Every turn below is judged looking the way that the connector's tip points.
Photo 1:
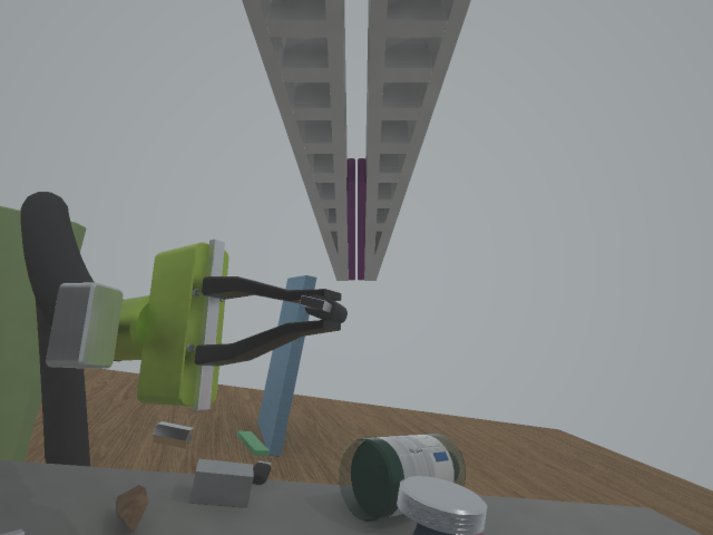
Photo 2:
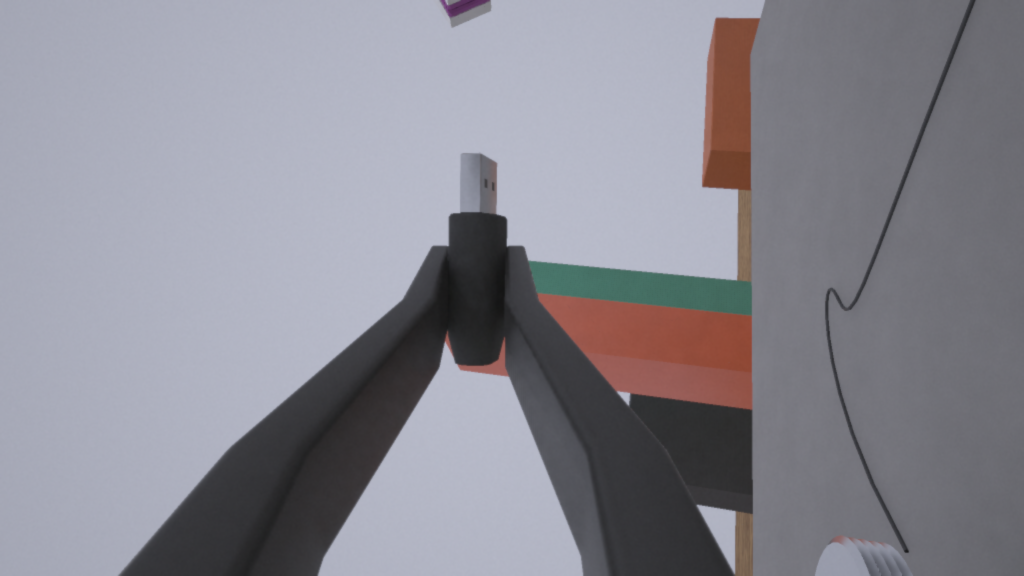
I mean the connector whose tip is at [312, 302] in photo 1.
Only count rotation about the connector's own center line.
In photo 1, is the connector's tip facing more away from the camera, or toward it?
Toward

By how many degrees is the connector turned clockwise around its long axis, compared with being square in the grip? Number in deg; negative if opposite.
-14.2

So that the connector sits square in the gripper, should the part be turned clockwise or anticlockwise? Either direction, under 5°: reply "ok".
Clockwise
